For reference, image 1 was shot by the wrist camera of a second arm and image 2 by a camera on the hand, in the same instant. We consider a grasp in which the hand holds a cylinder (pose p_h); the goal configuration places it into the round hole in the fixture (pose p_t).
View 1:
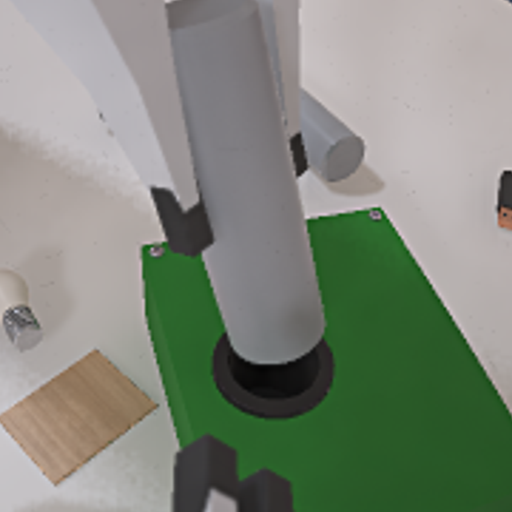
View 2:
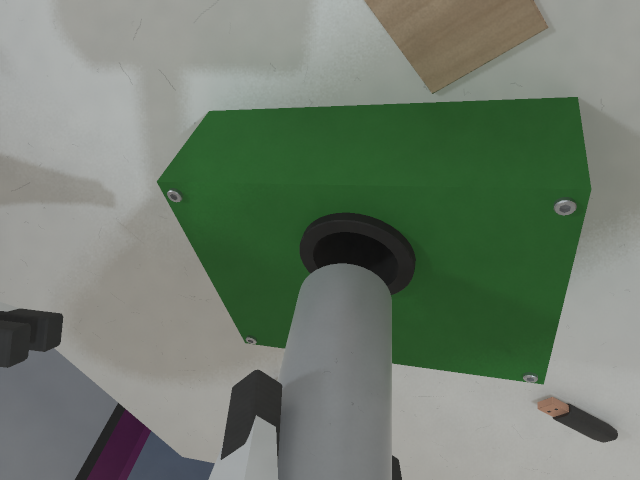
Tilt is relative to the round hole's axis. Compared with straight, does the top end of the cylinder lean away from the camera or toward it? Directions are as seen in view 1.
away
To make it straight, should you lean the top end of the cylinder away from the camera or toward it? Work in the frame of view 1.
toward
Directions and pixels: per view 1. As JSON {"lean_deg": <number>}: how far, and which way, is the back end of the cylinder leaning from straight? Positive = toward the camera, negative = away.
{"lean_deg": -4}
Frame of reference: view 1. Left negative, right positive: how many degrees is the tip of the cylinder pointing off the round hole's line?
16°
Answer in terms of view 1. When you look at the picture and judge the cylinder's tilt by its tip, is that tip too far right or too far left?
The tip is too far right.
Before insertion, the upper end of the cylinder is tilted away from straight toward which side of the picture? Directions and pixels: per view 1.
Left
